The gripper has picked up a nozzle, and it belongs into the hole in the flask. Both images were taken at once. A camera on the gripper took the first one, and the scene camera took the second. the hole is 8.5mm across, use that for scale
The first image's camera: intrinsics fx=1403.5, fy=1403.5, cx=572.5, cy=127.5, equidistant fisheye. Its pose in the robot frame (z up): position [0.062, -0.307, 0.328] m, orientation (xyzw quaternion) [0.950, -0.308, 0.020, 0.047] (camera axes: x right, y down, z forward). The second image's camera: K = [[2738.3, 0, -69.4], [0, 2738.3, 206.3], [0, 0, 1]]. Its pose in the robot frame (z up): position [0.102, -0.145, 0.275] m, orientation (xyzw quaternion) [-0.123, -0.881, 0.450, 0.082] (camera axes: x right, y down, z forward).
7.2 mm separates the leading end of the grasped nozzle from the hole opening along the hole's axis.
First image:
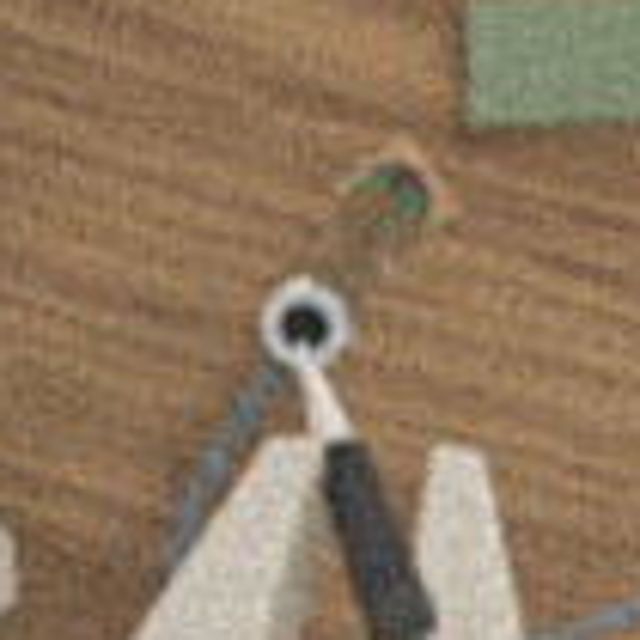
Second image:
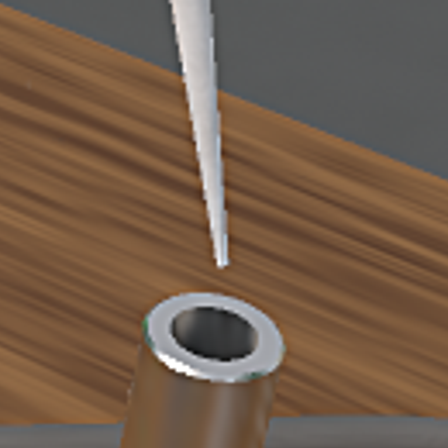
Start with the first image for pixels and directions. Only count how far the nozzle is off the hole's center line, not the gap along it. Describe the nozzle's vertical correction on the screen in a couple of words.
Move it up
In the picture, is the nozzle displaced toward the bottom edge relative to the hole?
Yes
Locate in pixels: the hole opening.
(304, 327)
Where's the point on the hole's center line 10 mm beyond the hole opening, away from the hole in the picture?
(292, 344)
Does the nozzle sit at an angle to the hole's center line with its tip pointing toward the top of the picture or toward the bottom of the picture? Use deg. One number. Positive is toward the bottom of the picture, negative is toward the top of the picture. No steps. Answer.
-1
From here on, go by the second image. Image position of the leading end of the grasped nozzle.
(222, 263)
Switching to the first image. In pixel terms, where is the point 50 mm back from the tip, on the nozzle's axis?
(343, 467)
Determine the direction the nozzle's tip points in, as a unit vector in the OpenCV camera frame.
[-0.28, -0.13, 0.95]
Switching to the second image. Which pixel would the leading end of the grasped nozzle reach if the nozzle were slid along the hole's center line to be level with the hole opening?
(210, 324)
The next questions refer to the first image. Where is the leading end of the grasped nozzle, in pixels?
(300, 347)
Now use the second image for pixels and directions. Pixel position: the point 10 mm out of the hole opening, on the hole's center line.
(232, 247)
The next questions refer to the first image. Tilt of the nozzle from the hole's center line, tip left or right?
left
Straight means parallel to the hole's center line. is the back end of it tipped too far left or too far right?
right
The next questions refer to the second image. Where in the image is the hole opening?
(214, 333)
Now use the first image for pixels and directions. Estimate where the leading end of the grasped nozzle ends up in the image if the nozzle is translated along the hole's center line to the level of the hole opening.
(309, 334)
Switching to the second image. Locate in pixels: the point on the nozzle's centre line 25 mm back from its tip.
(193, 22)
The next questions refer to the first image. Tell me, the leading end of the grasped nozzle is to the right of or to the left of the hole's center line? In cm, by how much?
right, 0.1 cm
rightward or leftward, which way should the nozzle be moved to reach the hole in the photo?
leftward
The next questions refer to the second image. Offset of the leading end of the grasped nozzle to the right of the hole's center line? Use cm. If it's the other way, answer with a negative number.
-0.1
